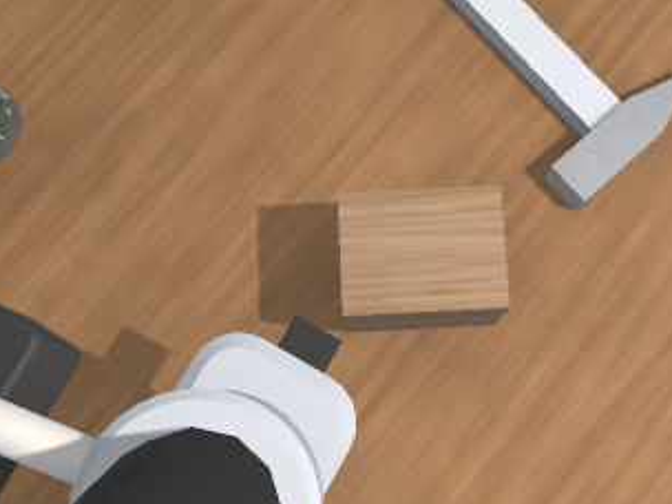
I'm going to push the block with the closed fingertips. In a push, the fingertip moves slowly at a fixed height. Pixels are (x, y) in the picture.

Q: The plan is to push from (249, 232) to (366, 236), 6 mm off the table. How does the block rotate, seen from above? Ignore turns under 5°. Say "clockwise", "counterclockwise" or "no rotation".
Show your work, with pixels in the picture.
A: In the picture, it goes mostly right.
The center of mass is at (421, 263). Projected to the push's height, it's at (419, 273).
The push's line passes above the center of mass.
Pushing right, above the center of mass, turns it clockwise.
Answer: clockwise
